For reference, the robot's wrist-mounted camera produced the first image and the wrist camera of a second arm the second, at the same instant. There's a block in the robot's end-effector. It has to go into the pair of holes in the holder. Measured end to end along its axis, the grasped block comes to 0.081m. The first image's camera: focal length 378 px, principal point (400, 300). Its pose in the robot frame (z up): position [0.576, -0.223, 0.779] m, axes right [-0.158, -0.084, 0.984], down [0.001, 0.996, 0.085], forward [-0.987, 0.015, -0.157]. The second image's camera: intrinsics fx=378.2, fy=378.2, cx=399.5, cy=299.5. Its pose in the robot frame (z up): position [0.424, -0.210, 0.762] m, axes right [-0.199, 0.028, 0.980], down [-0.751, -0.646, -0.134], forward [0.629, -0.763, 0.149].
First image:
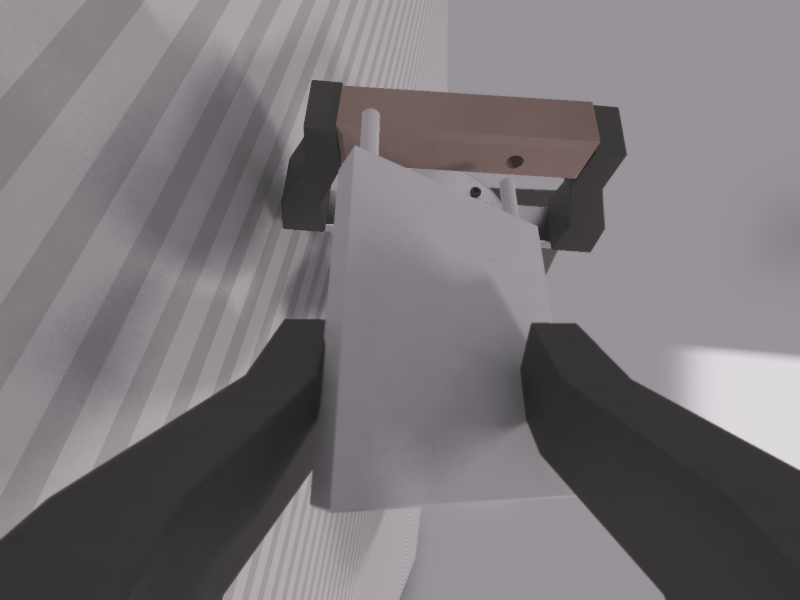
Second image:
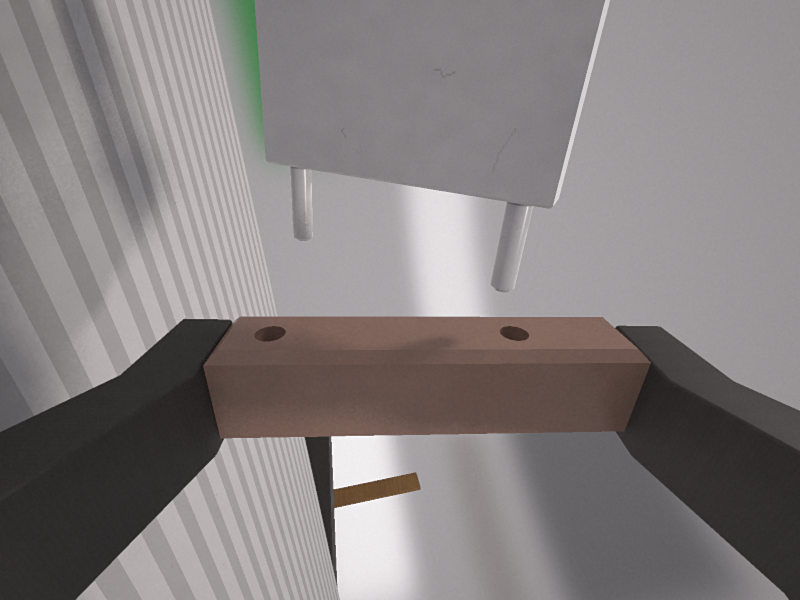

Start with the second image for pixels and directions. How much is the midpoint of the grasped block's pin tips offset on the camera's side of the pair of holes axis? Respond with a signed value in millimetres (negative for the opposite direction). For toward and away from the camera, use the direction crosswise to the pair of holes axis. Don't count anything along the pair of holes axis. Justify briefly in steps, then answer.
The second image: tip at (391, 261), pair of holes at (394, 333)
The first image: tip at (445, 151), pair of holes at (441, 157)
Let g be the gap along the axis, d the offset away from the second image's camera, and s the offset to the right in the second image
s ≈ -0.9 mm
In the second image it looks 14.1 mm out along the axis: 0.86 g + 0.51 d = 14.1
In the first image it looks -1.5 mm out along the axis: 0.72 g - 0.68 d + 0.11 s = -1.5
Solving: g = 9.3 mm, d = 11.9 mm
Answer: -11.9

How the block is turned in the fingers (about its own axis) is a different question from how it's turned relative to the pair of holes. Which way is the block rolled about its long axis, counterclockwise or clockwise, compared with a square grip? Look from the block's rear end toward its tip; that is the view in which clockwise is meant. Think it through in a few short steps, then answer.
Across its tip, its midline runs from (296, 237) to (513, 291)
Square in the fingers, that would run from (267, 254) to (509, 267)
So it's rolled about 30° clockwise
Answer: Clockwise

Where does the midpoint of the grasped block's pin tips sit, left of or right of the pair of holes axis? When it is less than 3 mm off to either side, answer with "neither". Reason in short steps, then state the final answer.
Tip at (391, 261), pair of holes at (394, 333)
Gap along the axis ≈ 9.3 mm
Pushed straight in, it lands at (390, 303)
Its miss has a component of 4.8 px left
Scale that way ≈ 5.18 px/mm
Offset = 4.8 / 5.18 = 0.9 mm
Answer: neither

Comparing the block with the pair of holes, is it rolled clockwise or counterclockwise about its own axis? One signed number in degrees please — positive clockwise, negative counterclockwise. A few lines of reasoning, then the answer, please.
Across its tip, its midline runs from (296, 237) to (513, 291)
Matched to the pair of holes, that would run from (267, 254) to (509, 267)
So it's rolled about 30° clockwise
Answer: 30

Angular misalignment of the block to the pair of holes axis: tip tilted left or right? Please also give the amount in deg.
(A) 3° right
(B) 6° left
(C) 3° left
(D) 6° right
C

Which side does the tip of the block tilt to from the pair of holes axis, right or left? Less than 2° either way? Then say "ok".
Left

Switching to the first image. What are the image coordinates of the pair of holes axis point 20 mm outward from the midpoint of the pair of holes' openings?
(440, 212)

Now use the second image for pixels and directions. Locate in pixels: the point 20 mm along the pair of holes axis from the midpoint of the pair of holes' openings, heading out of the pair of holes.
(397, 222)

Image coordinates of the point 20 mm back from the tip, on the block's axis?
(399, 152)

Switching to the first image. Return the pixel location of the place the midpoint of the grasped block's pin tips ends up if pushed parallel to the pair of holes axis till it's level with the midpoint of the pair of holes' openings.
(446, 124)

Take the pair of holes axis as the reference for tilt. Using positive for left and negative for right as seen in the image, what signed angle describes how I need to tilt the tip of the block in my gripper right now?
-3°

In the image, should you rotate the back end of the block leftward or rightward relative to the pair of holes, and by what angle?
Leftward, 3°
